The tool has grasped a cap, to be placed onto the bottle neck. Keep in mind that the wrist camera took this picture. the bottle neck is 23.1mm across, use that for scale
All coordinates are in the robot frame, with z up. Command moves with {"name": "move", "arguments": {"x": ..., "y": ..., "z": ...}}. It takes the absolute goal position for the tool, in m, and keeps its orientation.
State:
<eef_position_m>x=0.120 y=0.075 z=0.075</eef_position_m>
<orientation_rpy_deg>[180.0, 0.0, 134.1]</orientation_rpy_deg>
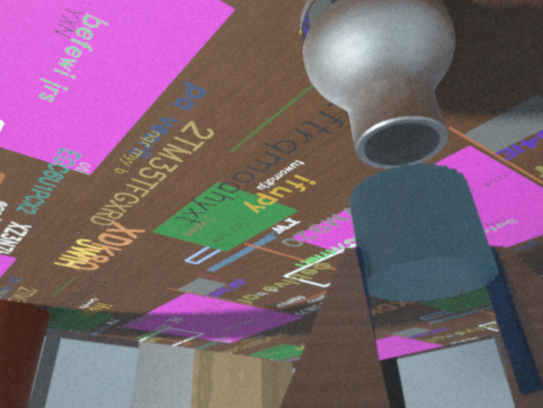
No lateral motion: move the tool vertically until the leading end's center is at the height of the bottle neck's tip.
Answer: {"name": "move", "arguments": {"x": 0.120, "y": 0.075, "z": 0.064}}
